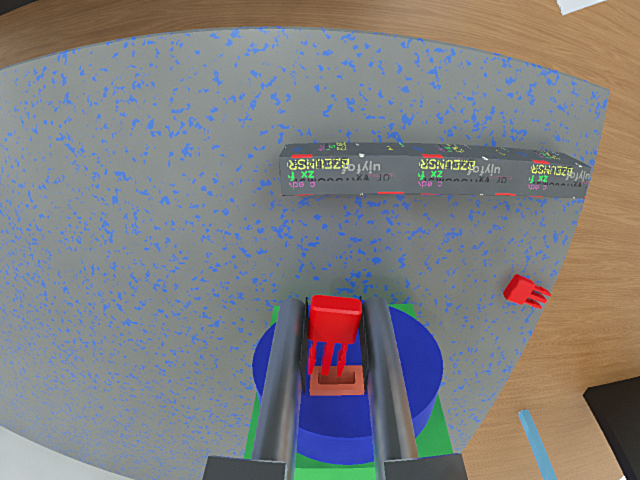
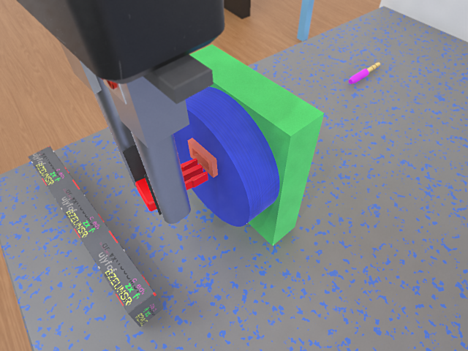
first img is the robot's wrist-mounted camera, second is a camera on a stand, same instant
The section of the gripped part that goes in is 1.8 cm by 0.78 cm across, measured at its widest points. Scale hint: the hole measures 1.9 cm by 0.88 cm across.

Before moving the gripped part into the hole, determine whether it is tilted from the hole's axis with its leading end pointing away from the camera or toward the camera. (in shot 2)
Toward
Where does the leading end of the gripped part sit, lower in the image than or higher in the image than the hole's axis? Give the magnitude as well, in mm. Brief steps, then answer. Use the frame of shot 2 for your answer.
Leading end at (202, 168), hole at (200, 159)
Gap along the axis ≈ 3.7 mm
Pushed straight in, it lands at (206, 166)
Its miss has a component of 9.0 px down in the image
Scale that way ≈ 1.43 px/mm
Offset = 9.0 / 1.43 = 6.3 mm
Final answer: Lower, 6.3 mm
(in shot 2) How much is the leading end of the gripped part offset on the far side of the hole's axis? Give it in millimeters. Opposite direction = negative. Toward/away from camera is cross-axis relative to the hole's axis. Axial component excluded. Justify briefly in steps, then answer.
Shot 2: leading end at (202, 168), hole at (200, 159)
Shot 1: leading end at (324, 370), hole at (336, 377)
Let g be the gap along the axis, d the offset away from shot 2's camera, and s the offset downward in shot 2
s ≈ 6.3 mm
In shot 2 it looks 2.7 mm out along the axis: 0.94 g + 0.35 d - 0.01 s = 2.7
In shot 1 it looks -6.2 mm across the axis (right is positive): 0.59 d - 0.8 s = -6.2
Solving: g = 3.7 mm, d = -2.0 mm
Final answer: -2.0
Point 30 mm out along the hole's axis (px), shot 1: (336, 335)
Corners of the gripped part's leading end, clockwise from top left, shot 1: (308, 362), (340, 365), (340, 377), (308, 374)
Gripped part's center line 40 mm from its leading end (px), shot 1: (335, 310)
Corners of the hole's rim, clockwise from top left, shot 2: (191, 147), (208, 162), (209, 170), (193, 155)
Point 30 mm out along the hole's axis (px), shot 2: (164, 181)
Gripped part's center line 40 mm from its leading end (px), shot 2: (148, 194)
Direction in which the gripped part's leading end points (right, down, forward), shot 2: [0.84, -0.42, 0.33]
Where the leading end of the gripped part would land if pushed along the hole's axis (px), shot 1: (324, 374)
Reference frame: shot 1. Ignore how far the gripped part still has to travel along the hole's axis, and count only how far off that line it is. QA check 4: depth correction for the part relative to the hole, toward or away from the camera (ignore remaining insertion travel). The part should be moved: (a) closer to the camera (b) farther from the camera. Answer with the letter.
a
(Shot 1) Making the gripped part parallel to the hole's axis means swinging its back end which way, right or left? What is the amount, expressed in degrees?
Left, 8°
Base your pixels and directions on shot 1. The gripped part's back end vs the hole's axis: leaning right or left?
Right
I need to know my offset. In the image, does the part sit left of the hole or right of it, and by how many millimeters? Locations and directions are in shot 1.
Left of it, 6.2 mm
